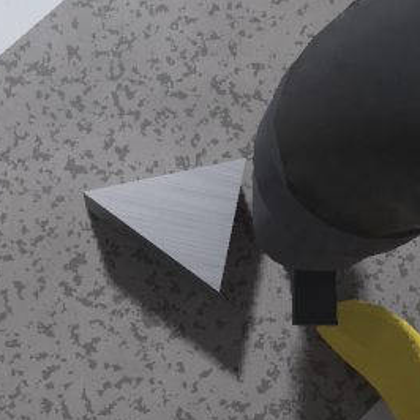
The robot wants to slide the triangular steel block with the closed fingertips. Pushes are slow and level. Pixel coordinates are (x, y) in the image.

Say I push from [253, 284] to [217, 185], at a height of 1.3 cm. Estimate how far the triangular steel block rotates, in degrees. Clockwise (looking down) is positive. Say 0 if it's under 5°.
-19
